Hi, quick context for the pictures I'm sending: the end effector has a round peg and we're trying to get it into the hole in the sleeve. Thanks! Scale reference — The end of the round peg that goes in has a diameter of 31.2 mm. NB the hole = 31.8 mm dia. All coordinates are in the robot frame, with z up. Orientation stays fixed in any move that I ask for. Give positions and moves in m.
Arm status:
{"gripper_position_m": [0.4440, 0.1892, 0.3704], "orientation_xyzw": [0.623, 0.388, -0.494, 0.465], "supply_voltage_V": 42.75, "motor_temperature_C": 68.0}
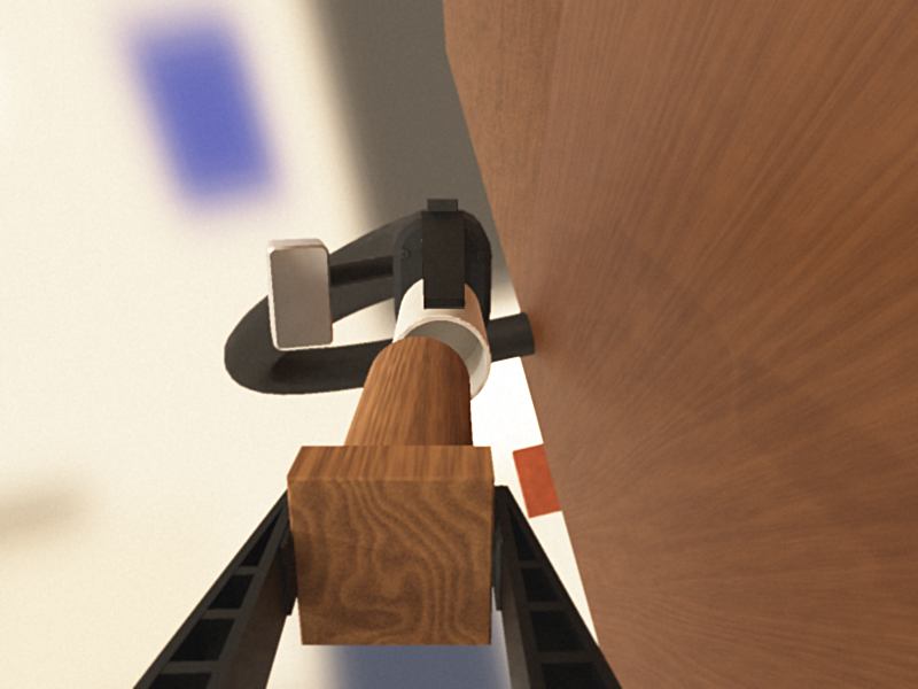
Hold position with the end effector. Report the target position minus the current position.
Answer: [0.0000, 0.0000, 0.0000]
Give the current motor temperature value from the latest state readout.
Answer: 68.0 C
